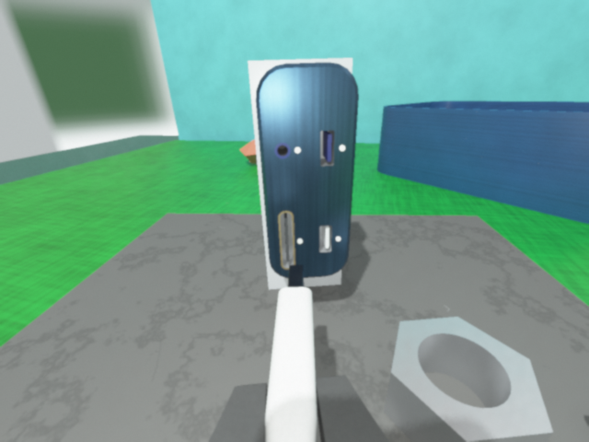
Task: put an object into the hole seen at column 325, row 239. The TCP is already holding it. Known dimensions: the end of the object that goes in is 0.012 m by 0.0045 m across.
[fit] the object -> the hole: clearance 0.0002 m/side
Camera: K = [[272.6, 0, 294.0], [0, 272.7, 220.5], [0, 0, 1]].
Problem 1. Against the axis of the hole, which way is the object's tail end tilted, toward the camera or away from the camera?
away
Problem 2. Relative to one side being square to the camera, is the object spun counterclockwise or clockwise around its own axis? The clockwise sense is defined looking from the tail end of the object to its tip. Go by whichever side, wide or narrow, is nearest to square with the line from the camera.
counterclockwise
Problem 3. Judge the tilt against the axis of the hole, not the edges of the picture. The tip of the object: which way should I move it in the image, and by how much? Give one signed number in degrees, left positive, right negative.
6.4°
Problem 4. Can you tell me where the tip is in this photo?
(296, 278)
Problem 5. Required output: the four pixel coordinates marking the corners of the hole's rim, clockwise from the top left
(319, 226), (331, 225), (331, 251), (319, 252)
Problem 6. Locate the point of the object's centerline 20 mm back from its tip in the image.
(295, 329)
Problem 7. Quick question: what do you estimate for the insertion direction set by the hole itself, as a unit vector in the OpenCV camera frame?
[-0.07, -0.43, 0.90]
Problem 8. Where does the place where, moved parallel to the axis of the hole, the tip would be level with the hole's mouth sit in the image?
(292, 241)
